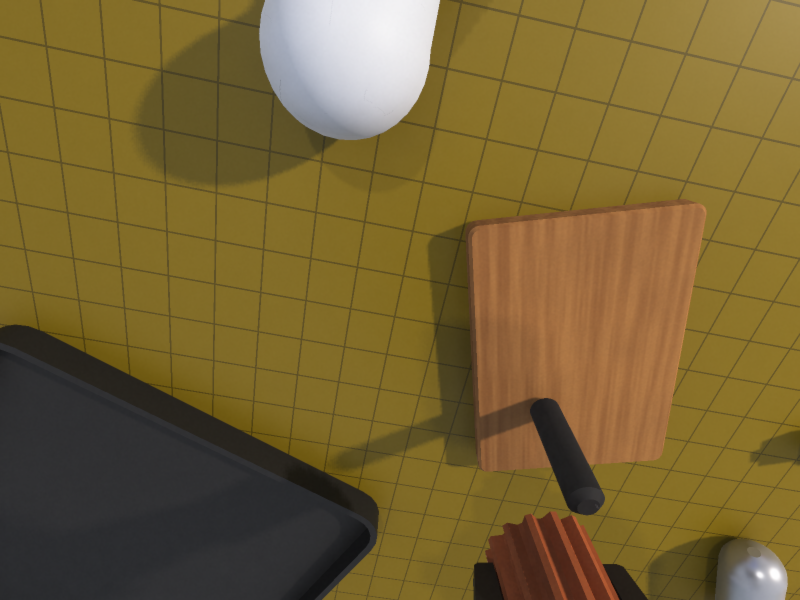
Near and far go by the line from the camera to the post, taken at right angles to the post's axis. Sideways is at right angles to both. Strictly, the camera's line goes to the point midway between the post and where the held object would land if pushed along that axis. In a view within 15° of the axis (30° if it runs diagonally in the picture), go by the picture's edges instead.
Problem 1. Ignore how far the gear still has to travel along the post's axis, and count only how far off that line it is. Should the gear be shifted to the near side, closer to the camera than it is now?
Yes
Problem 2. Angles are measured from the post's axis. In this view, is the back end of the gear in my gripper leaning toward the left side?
No
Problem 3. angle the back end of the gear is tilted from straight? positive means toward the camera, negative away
-7.7°
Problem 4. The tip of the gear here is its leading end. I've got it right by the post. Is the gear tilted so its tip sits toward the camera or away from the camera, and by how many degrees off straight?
Tip toward the camera, 7.7°
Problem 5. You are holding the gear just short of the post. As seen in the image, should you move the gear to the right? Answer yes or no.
Yes
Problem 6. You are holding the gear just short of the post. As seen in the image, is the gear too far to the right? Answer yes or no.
No
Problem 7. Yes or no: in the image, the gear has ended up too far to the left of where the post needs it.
Yes
